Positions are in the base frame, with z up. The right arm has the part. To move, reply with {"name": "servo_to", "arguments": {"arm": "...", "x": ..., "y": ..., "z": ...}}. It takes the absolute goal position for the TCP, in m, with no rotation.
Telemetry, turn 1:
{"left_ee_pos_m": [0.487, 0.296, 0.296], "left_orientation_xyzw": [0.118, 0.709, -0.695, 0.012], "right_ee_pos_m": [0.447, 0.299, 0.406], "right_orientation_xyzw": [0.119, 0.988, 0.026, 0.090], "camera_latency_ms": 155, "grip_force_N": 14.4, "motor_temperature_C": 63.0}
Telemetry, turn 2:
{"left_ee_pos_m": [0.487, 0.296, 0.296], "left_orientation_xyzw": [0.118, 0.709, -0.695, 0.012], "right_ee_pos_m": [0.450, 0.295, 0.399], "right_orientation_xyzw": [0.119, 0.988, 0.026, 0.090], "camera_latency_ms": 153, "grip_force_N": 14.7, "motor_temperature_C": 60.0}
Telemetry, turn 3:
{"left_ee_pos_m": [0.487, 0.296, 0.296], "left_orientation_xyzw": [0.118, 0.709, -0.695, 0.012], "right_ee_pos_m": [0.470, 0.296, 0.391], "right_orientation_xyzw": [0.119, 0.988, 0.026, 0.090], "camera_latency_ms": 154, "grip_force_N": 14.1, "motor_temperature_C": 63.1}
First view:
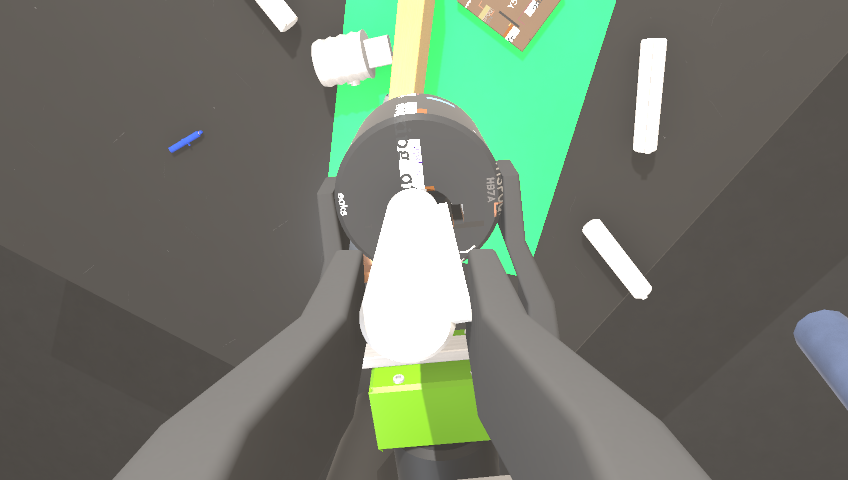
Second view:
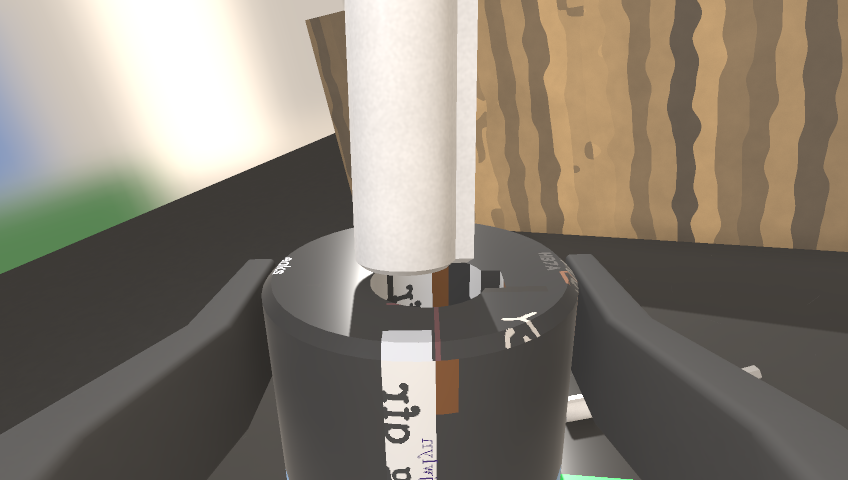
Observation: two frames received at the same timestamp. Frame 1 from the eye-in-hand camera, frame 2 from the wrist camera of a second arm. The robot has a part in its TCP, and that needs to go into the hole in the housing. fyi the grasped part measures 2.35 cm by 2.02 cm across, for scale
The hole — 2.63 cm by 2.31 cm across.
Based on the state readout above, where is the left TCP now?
[0.487, 0.296, 0.296]
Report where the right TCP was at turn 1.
[0.447, 0.299, 0.406]
